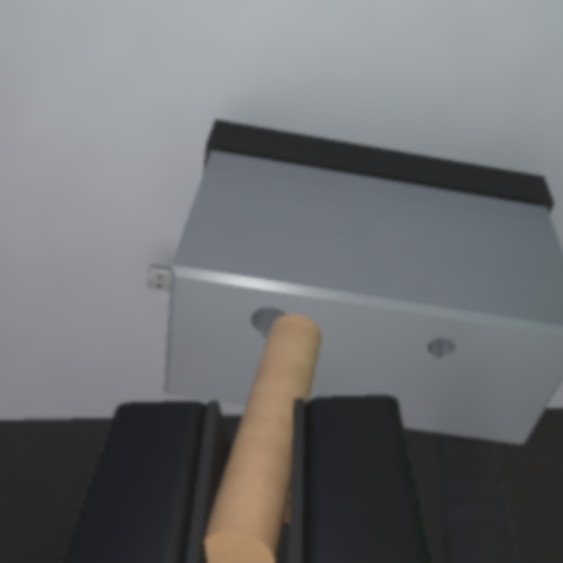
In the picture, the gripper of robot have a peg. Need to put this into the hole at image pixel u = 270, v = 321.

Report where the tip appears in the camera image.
(295, 335)

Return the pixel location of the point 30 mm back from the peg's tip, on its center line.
(238, 554)

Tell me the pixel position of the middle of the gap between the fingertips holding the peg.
(262, 432)

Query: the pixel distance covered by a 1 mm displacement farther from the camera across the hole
3.5

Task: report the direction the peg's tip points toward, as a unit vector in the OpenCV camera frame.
[0.11, -0.39, 0.91]

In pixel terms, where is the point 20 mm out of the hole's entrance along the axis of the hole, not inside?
(255, 416)

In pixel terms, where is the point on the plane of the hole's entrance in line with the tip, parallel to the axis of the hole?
(309, 210)

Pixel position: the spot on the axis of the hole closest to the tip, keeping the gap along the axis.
(250, 451)

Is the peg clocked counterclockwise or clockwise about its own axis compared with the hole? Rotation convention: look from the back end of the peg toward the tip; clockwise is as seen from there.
counterclockwise

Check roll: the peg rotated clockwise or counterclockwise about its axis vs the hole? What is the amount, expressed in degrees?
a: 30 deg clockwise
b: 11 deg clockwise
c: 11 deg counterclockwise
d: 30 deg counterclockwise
c

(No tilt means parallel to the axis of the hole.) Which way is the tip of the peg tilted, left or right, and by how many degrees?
Right, 6 degrees

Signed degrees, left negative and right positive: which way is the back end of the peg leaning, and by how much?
-6°

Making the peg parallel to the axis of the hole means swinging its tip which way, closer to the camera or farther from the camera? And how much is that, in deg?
closer, 9 deg

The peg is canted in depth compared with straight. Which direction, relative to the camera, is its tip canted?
Away from the camera

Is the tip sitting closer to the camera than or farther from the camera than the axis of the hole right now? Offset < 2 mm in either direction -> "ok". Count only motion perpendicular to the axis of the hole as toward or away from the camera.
closer

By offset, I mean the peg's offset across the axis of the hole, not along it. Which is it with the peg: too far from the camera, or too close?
Too close to the camera, 28.4 mm.
